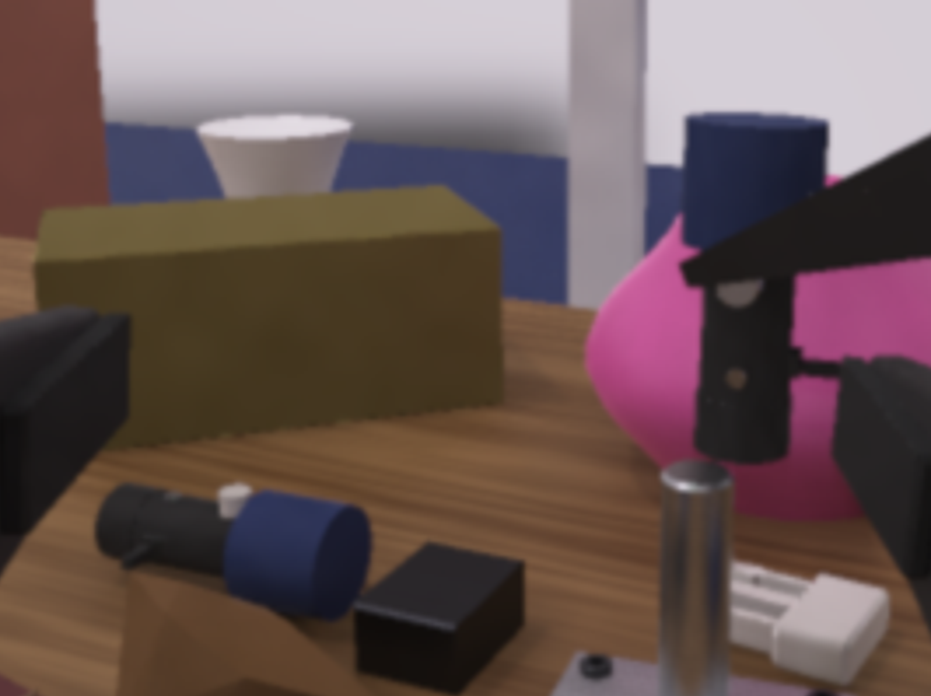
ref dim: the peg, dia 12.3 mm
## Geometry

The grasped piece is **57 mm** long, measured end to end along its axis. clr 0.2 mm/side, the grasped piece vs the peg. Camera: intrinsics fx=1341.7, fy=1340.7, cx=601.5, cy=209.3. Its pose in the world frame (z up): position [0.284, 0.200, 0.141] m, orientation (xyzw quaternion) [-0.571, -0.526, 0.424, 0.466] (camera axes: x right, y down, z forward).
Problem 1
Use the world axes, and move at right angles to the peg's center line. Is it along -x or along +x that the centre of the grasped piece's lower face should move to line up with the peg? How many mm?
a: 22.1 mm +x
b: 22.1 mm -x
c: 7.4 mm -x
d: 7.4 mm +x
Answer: d
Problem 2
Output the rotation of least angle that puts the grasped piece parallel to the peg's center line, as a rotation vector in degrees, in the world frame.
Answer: [1, 2, 0]
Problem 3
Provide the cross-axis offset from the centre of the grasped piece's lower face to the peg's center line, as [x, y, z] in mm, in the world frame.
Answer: [7.4, -8.7, 0.0]
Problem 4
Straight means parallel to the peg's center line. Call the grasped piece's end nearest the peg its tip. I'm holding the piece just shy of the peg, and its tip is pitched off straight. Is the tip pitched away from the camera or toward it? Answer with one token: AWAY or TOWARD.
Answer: TOWARD
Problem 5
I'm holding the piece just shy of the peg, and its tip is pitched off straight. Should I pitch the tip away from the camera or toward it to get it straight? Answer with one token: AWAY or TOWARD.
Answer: AWAY
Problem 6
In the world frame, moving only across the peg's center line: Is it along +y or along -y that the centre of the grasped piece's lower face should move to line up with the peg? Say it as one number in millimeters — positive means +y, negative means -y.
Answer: -8.7
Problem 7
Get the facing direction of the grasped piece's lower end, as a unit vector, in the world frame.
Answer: [0.04, -0.03, -1.00]
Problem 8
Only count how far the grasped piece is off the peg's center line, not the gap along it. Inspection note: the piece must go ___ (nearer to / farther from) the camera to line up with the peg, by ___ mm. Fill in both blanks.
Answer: Nearer to, 8.8 mm
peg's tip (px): (698, 472)
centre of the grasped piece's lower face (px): (741, 448)
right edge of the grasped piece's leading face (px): (789, 451)
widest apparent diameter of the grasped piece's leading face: 97 px
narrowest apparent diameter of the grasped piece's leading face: 32 px
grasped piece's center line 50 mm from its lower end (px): (754, 161)
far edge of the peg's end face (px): (698, 459)
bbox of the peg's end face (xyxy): [665, 459, 730, 485]
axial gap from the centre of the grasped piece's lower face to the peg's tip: 1.0 mm
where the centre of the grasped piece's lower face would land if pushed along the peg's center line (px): (741, 453)
